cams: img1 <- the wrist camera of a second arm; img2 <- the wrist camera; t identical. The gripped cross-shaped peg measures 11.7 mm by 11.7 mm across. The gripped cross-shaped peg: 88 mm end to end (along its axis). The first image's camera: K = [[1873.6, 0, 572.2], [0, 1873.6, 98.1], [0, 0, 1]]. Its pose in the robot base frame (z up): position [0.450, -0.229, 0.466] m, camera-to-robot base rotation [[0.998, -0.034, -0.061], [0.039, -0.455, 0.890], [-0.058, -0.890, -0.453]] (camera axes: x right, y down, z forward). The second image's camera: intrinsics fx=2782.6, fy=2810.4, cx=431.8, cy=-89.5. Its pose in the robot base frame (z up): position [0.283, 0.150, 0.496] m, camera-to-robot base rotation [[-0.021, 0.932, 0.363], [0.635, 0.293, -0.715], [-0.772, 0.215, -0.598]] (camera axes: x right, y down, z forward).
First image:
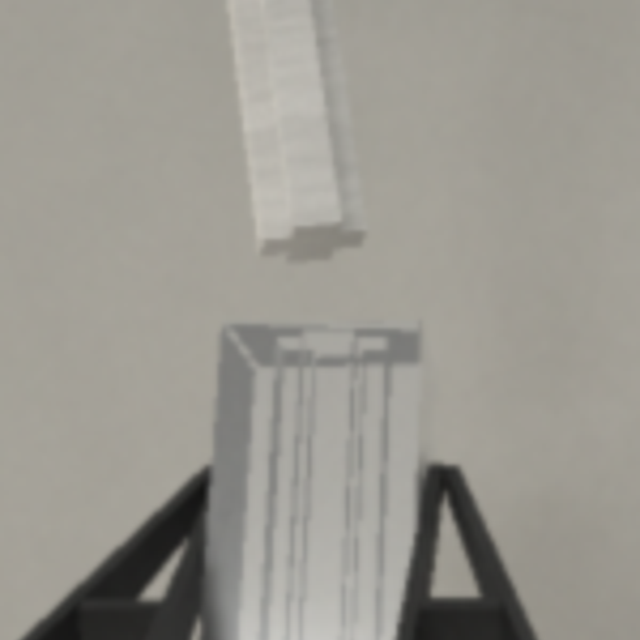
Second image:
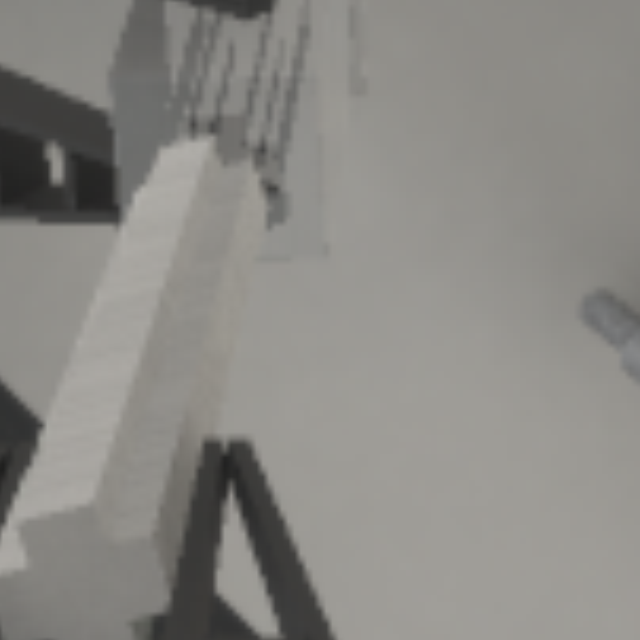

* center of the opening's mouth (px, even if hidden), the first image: x=334, y=344
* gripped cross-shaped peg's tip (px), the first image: x=313, y=243
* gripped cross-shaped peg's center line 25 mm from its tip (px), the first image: x=286, y=46
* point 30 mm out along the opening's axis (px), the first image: x=346, y=93
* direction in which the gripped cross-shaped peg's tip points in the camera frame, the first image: [0.18, 0.90, -0.39]
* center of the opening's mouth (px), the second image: x=219, y=170
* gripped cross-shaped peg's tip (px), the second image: x=203, y=198
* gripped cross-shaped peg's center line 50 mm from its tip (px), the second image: x=144, y=386
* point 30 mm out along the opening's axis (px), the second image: x=184, y=321
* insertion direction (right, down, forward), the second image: [0.03, -0.37, 0.93]
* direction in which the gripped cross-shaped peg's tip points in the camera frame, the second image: [0.01, -0.20, 0.98]
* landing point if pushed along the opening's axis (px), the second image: x=215, y=144
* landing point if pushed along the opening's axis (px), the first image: x=307, y=344
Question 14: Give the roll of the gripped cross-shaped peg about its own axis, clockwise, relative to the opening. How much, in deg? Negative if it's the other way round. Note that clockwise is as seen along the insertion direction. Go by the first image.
-13
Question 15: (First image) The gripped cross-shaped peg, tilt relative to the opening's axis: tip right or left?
right
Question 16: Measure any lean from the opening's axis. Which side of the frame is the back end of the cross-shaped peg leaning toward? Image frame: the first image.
Left
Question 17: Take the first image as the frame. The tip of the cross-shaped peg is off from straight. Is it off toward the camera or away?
toward
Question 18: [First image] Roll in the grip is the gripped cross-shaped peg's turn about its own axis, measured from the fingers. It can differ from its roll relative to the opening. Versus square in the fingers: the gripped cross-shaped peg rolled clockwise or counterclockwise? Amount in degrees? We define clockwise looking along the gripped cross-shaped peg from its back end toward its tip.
counterclockwise, 13°
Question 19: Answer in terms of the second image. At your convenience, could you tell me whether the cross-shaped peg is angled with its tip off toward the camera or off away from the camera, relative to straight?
Away
